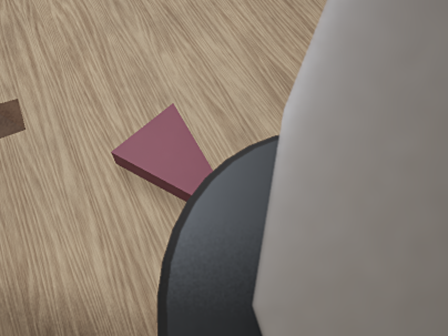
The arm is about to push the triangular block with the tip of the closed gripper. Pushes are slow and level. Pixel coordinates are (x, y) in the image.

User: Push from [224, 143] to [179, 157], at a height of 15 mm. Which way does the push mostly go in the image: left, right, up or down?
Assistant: left

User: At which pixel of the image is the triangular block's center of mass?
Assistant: [173, 161]

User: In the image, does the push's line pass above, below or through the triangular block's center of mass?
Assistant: Through it

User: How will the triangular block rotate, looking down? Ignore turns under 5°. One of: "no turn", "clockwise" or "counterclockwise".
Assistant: no turn
